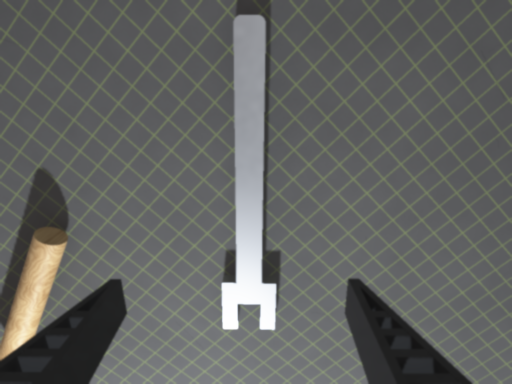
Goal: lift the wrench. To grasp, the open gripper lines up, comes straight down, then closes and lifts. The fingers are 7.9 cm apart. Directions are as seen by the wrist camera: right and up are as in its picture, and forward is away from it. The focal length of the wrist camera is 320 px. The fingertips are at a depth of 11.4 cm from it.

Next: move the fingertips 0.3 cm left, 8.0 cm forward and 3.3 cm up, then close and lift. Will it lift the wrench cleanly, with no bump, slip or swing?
Yes

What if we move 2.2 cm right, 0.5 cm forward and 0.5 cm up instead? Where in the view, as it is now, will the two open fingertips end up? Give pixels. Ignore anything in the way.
[189, 279] and [402, 278]

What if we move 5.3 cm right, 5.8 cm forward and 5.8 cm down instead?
[266, 368] and [414, 369]

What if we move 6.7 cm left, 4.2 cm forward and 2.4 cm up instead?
[21, 218] and [182, 217]

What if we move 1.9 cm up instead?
[124, 242] and [346, 241]

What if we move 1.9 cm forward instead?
[143, 281] and [333, 281]

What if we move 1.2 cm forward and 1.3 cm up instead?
[136, 254] and [337, 253]
